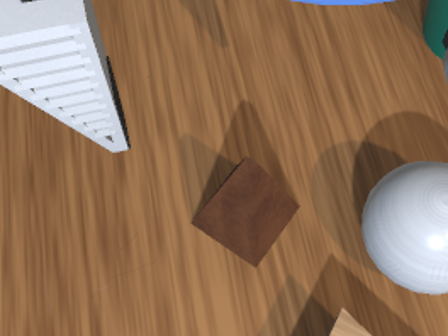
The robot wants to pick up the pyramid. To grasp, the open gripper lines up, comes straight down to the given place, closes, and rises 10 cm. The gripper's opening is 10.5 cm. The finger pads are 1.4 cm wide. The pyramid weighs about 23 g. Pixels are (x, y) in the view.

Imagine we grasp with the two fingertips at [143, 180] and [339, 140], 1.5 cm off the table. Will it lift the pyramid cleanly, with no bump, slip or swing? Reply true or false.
false
